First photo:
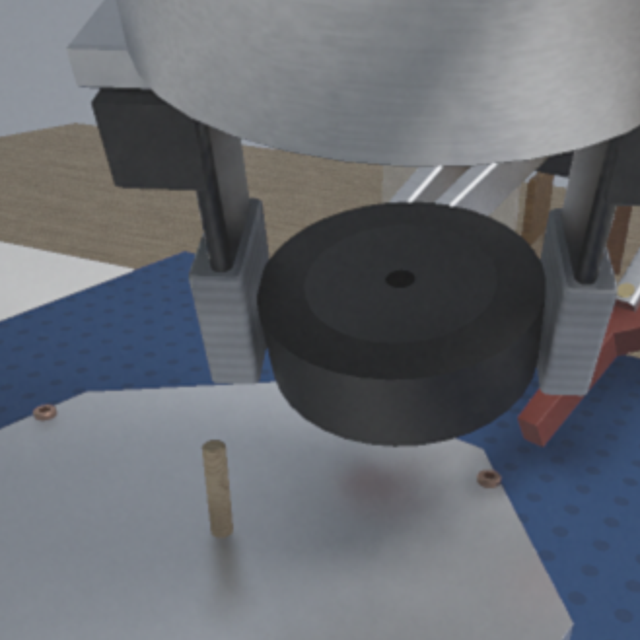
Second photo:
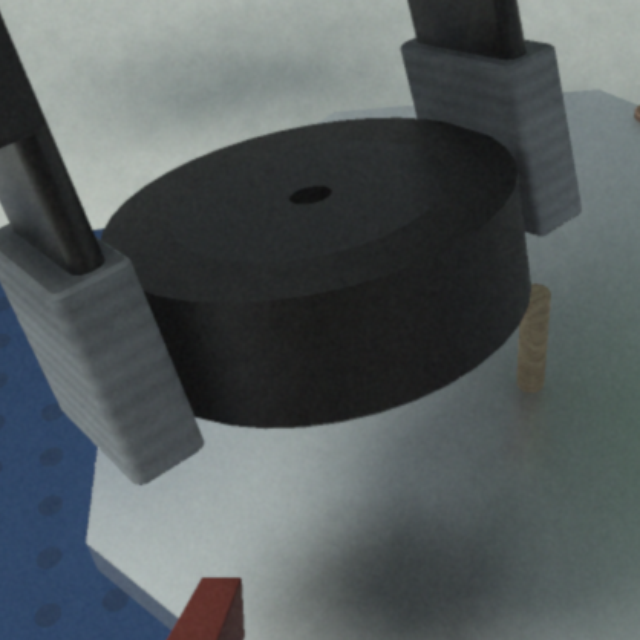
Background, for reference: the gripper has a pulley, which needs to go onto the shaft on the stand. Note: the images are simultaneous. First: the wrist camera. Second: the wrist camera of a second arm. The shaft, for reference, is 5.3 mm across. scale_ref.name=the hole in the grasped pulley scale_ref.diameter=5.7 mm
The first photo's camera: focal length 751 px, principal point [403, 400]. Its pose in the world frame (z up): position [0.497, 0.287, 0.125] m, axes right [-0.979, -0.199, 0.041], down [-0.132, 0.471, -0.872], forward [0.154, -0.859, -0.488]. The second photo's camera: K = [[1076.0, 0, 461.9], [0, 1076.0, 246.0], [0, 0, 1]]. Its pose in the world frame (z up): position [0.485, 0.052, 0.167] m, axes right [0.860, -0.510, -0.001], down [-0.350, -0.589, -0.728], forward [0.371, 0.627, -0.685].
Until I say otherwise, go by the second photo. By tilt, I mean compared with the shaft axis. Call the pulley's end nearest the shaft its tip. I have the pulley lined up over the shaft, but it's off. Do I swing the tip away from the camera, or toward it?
Away from the camera.
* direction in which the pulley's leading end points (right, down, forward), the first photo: [0.05, 0.69, 0.72]
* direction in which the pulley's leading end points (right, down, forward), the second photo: [0.13, 0.88, 0.45]
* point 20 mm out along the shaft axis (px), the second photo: [541, 205]
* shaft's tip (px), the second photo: [536, 292]
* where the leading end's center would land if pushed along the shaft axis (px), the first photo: [399, 450]
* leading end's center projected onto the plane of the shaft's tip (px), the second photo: [349, 422]
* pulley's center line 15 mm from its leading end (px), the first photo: [401, 290]
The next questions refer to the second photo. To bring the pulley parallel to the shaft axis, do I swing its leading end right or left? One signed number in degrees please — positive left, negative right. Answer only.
7
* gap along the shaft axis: 25.0 mm
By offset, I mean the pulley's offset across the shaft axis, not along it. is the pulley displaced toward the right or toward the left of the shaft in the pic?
toward the left
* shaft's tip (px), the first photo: [213, 444]
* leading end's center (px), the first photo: [404, 348]
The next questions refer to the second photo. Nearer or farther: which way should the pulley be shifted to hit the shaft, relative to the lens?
Farther
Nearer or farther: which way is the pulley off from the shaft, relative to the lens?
Nearer
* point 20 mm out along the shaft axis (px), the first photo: [205, 363]
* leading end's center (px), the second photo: [335, 310]
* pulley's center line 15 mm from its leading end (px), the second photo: [314, 214]
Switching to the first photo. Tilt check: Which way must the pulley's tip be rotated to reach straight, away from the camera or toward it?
The tip must be rotated 16° toward the camera.
